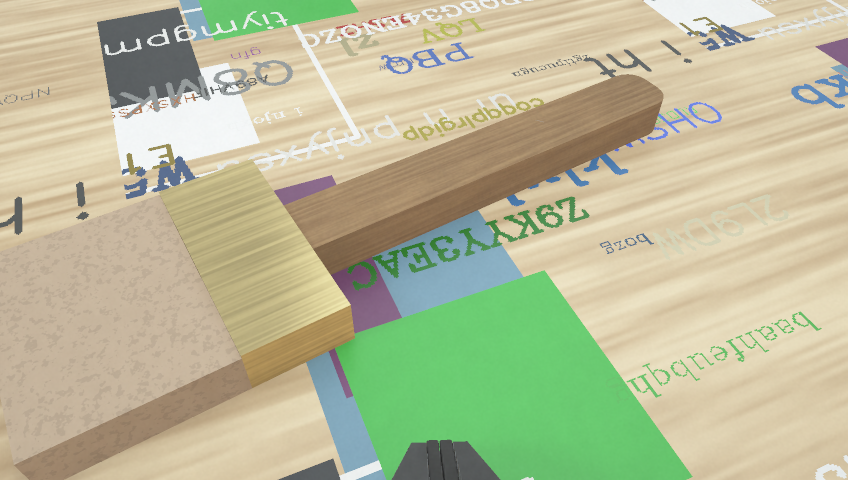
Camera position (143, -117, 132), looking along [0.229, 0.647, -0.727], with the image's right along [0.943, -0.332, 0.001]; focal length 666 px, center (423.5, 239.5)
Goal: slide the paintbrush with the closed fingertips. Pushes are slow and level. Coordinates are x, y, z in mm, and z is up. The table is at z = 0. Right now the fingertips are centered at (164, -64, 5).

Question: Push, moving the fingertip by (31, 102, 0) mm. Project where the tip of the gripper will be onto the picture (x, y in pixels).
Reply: (418, 135)

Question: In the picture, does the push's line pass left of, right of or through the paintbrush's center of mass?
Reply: Right of it

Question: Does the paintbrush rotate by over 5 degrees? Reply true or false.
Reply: true

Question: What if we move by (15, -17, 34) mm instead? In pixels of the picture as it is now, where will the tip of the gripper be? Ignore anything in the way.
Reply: (580, 444)

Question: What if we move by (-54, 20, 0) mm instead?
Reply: (150, 468)

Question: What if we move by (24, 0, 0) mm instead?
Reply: (551, 433)
